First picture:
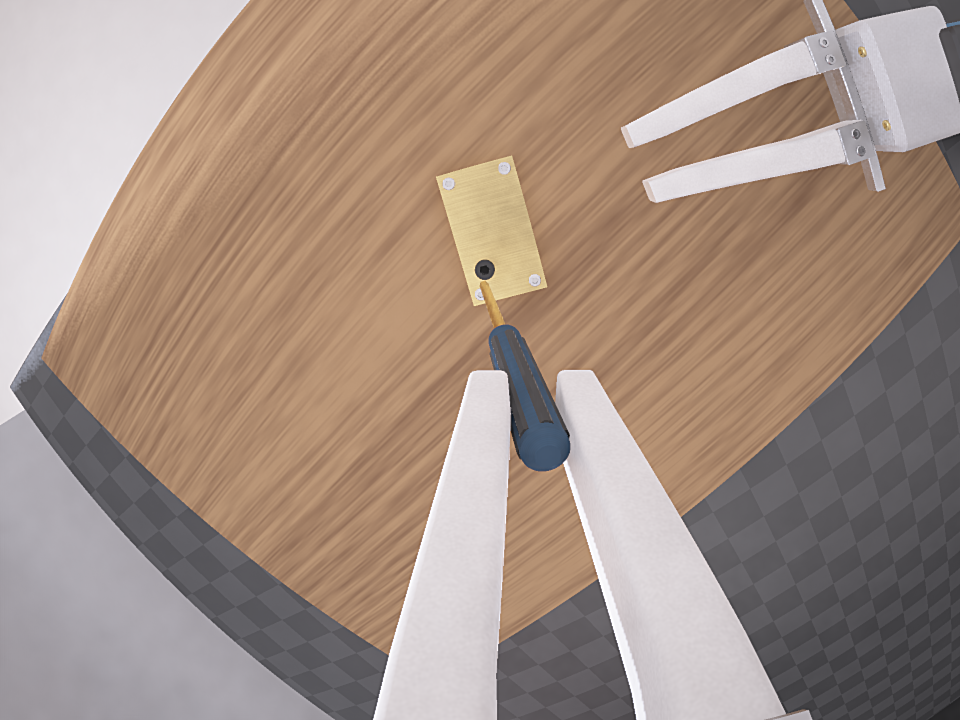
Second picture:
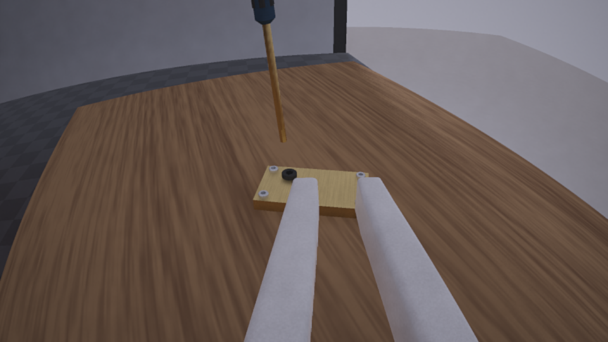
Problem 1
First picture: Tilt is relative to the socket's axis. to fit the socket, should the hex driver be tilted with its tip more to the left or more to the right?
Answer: right
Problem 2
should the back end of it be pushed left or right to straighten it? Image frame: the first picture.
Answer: left
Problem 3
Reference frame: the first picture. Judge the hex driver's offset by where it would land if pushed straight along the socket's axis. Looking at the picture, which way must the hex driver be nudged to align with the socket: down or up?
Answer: Up
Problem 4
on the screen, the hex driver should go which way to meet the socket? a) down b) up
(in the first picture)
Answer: b
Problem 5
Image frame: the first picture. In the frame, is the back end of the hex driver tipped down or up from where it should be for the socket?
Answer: down
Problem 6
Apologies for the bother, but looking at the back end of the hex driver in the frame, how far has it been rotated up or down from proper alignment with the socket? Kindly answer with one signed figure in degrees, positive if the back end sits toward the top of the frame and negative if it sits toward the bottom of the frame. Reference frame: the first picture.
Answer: -2°
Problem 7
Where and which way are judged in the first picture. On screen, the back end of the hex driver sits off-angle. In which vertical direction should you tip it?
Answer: Up
